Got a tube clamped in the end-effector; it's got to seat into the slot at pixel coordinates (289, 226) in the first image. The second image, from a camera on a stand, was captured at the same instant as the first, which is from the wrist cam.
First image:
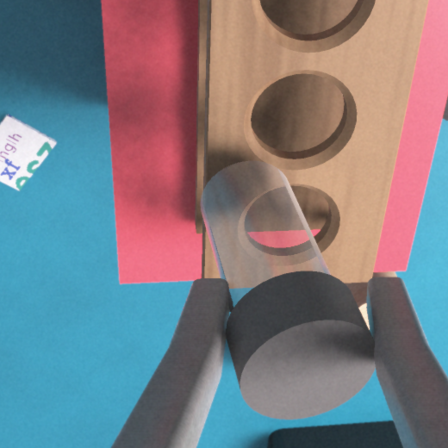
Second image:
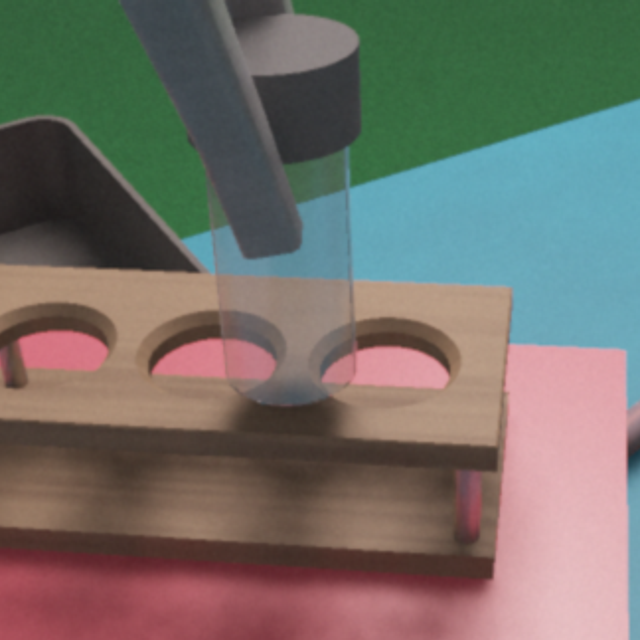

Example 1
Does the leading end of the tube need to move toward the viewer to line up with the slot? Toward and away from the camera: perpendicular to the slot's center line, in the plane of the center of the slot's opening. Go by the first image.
no
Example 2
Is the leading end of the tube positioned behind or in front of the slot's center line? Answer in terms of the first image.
in front
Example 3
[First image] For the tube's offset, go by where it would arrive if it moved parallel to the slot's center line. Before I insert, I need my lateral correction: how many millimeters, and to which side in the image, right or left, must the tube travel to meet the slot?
9.4 mm, right
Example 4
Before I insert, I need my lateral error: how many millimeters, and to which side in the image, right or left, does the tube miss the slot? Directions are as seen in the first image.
9.4 mm, left
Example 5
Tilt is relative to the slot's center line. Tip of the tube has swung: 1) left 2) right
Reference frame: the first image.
1
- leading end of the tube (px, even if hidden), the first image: [245, 197]
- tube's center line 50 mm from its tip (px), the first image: [298, 340]
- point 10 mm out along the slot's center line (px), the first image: [295, 250]
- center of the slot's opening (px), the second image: [384, 361]
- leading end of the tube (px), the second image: [291, 374]
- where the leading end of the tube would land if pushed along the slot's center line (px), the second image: [294, 402]
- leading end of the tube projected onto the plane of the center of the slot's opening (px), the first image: [242, 183]
